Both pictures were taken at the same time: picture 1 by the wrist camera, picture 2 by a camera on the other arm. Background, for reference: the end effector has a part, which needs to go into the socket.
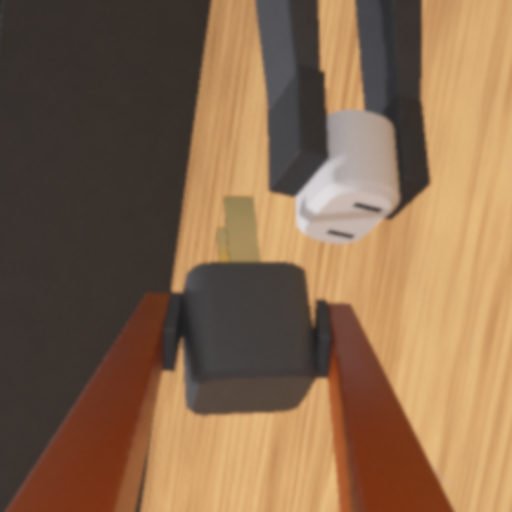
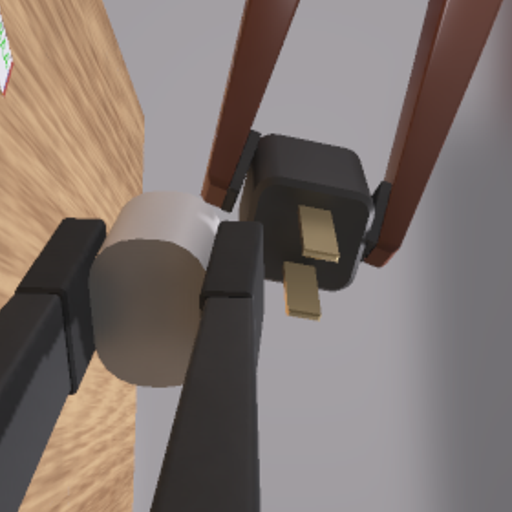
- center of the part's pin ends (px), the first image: [234, 212]
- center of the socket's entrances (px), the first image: [353, 221]
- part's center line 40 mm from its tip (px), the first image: [250, 386]
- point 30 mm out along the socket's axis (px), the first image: [360, 345]
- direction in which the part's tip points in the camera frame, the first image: [-0.11, -0.89, 0.44]
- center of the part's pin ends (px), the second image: [312, 286]
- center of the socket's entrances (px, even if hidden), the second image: [162, 257]
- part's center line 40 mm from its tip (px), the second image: [299, 190]
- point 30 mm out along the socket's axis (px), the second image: [187, 190]
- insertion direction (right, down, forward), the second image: [-0.03, 0.39, -0.92]
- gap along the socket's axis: 0.8 mm
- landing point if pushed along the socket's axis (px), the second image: [312, 289]
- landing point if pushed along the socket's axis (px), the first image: [234, 209]
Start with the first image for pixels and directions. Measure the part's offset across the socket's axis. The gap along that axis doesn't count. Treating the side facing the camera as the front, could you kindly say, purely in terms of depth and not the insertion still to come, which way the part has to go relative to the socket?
Toward the back
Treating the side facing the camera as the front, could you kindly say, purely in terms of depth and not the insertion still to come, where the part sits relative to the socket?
In front of it
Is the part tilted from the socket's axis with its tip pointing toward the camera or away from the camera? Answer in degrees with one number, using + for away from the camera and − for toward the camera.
0
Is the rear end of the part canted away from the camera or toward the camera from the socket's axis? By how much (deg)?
0 deg
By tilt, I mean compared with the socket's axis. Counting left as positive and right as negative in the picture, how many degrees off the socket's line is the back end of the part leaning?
-5°
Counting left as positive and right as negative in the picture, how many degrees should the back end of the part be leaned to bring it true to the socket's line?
5°
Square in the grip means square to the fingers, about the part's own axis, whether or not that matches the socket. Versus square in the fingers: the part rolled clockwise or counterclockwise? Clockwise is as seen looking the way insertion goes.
clockwise
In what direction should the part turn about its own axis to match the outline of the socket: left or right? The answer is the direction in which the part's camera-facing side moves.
right
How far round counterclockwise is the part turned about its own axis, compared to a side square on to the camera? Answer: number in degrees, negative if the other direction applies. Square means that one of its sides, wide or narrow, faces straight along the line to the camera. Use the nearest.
-11
